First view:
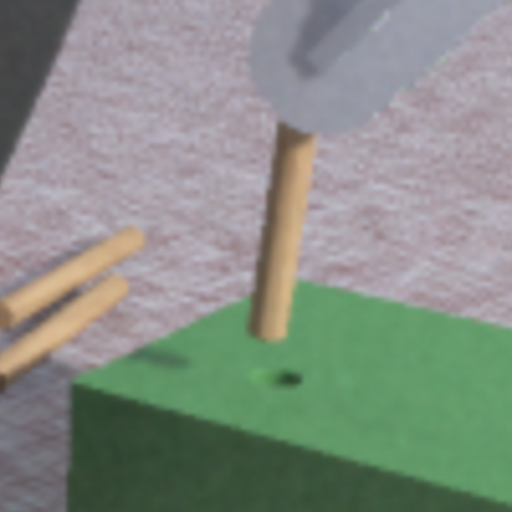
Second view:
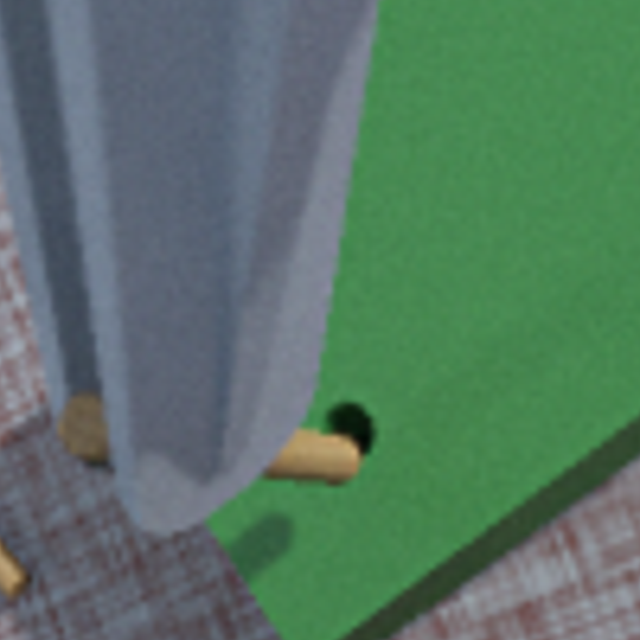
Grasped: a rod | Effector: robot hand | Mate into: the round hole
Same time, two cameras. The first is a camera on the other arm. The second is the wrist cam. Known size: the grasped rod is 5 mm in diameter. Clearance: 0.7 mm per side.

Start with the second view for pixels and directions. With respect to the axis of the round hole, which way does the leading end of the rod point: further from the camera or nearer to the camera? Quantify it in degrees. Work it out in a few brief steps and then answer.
If it were straight, the rod would be seen about 26° from end-on
It's seen about 22° from end-on
Its rear end leans 26 - 22 = 4° nearer to the camera, so its leading end points further from the camera
=> further, 4°
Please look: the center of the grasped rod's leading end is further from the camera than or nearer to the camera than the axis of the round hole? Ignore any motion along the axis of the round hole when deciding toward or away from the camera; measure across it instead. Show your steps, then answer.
The second view: leading end at x=338, y=461, round hole at x=346, y=433
The first view: leading end at x=265, y=334, round hole at x=276, y=377
Let g be the gap along the axis, d the offset away from the second view's camera, and s the offset downward in the second view
s ≈ 2.8 mm
In the second view it looks 0.8 mm out along the axis: 0.43 g + 0.9 d - 0.02 s = 0.8
In the first view it looks 5.3 mm out along the axis: 0.93 g + 0.32 d - 0.15 s = 5.3
Solving: g = 7.0 mm, d = -2.4 mm
=> nearer
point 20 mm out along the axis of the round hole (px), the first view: x=282, y=226
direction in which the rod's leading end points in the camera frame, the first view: [-0.14, 0.95, 0.26]
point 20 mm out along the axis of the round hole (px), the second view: x=255, y=437
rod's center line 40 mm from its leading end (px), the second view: x=147, y=434
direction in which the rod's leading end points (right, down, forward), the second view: [0.46, -0.05, 0.88]
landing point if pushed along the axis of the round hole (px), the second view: x=367, y=459
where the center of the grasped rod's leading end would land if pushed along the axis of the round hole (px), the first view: x=263, y=386
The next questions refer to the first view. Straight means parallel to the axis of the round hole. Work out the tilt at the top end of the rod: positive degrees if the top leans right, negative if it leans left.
+6°
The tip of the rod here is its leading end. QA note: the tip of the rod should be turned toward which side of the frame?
Right
